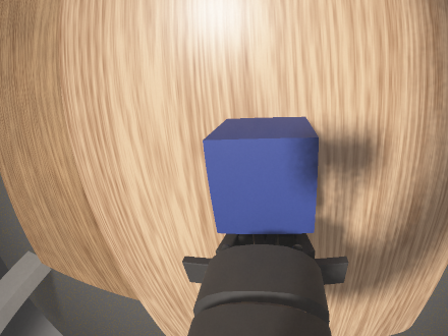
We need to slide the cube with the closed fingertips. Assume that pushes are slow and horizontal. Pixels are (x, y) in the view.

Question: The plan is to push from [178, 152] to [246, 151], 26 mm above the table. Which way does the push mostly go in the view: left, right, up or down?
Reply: right

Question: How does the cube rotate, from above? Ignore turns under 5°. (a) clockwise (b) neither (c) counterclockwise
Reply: a
